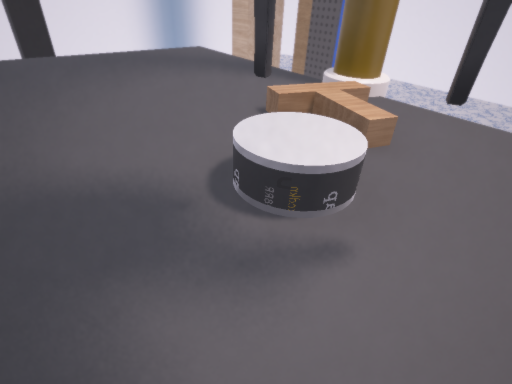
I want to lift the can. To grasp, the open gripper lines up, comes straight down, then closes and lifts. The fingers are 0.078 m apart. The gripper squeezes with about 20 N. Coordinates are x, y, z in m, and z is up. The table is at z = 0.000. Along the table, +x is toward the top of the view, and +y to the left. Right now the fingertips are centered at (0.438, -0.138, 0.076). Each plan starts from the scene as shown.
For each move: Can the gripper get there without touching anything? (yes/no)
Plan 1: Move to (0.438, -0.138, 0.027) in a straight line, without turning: no
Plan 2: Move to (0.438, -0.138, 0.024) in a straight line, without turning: no
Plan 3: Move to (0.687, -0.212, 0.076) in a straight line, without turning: yes
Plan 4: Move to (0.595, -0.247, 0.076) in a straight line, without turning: yes
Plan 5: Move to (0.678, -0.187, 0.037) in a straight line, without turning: yes
